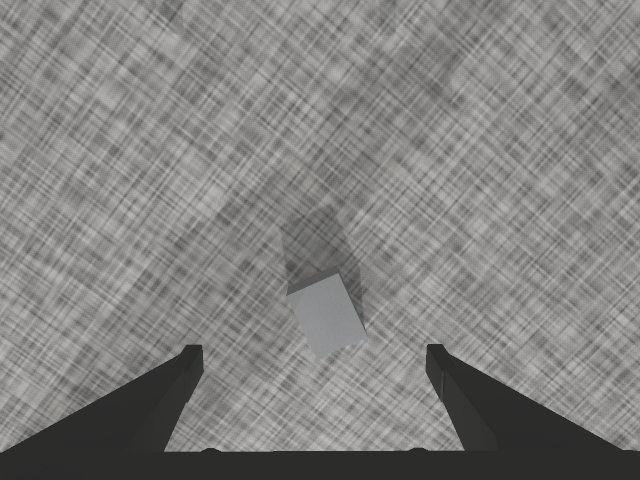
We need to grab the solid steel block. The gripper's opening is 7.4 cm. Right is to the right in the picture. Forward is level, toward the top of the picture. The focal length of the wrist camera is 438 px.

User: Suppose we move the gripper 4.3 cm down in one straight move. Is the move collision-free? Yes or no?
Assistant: Yes
